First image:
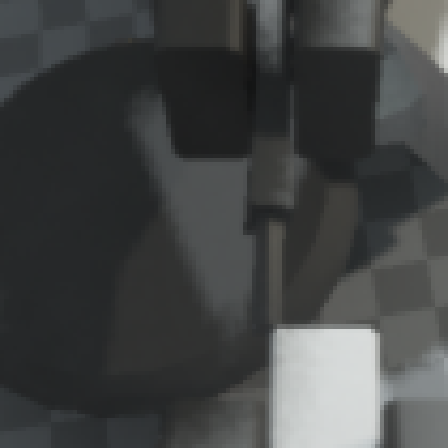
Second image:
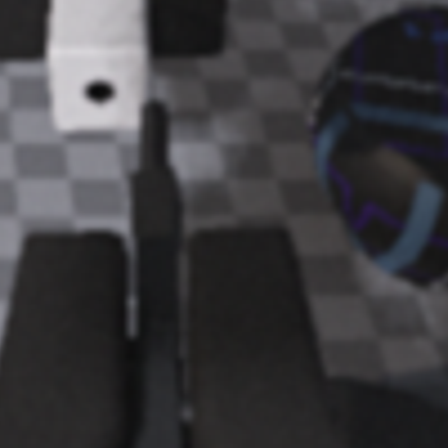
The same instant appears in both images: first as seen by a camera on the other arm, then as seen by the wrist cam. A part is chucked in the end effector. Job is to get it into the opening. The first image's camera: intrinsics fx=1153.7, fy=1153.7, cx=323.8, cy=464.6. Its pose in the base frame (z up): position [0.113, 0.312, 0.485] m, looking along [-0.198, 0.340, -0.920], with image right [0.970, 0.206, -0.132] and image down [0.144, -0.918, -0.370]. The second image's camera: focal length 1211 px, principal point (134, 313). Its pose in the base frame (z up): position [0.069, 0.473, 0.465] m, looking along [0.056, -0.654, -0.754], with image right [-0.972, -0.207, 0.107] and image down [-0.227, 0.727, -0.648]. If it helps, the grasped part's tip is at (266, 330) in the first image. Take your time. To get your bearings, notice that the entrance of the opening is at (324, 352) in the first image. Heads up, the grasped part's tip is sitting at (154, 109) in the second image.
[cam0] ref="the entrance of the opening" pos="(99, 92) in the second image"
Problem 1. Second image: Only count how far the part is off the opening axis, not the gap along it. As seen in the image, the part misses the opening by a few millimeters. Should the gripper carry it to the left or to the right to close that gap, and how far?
To the left, 6.3 mm

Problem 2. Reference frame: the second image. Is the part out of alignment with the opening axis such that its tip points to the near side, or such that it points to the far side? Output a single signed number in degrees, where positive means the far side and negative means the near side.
0.0

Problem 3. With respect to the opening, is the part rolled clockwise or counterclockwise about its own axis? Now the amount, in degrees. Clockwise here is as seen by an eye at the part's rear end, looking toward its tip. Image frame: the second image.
Unclear from this view: probably between 19.0° clockwise and 23.0° counterclockwise. A closer look or another angle would help.

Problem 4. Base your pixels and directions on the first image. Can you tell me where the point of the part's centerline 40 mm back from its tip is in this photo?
(272, 32)

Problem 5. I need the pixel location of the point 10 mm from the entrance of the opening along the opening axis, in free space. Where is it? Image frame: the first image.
(324, 270)

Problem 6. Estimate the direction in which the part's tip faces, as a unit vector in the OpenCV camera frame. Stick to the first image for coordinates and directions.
[0.00, 0.94, -0.35]

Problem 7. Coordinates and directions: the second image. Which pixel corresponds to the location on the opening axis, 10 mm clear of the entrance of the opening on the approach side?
(97, 149)

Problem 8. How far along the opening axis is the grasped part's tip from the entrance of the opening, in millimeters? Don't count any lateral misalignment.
2.8 mm

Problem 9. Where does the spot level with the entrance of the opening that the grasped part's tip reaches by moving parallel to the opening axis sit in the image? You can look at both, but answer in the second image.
(154, 94)

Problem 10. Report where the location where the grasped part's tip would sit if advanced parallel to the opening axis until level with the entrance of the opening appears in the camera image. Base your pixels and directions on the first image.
(265, 354)
